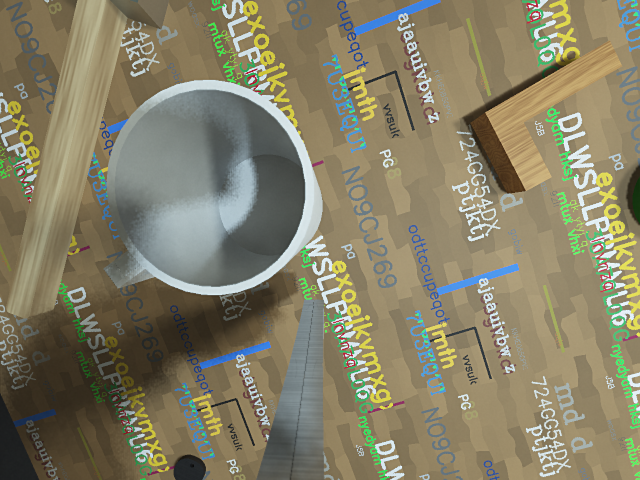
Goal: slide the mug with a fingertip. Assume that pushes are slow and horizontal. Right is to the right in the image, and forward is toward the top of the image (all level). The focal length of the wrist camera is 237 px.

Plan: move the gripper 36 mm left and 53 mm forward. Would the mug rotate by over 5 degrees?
No

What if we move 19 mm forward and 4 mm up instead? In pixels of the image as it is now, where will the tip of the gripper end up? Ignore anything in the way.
(314, 280)

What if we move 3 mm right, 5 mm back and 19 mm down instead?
(320, 305)

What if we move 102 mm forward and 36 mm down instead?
(317, 158)

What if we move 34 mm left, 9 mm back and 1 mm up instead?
(261, 322)

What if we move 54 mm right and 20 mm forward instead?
(401, 279)

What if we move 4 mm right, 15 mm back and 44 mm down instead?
(323, 307)

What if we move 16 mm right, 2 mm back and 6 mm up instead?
(340, 315)
